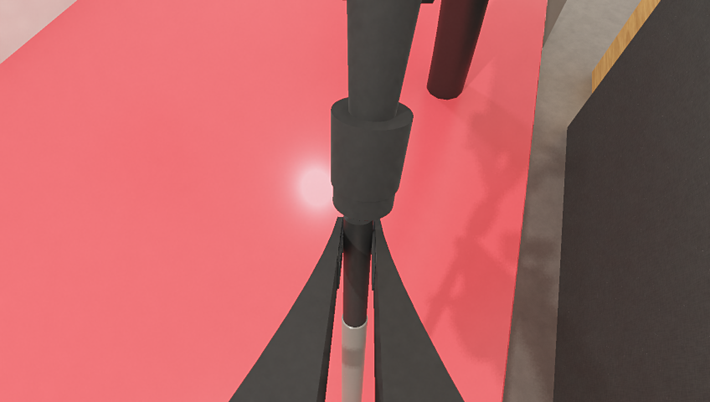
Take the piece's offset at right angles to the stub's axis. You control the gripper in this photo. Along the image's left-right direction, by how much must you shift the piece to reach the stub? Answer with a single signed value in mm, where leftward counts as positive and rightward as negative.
+1 mm

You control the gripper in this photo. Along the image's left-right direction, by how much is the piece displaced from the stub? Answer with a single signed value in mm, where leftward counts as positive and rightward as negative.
-1 mm

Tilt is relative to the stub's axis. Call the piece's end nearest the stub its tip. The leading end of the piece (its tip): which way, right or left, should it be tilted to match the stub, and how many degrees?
Right, 2.6°

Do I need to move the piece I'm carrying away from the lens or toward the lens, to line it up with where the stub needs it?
I need to move it away from the lens.

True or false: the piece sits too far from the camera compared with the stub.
False
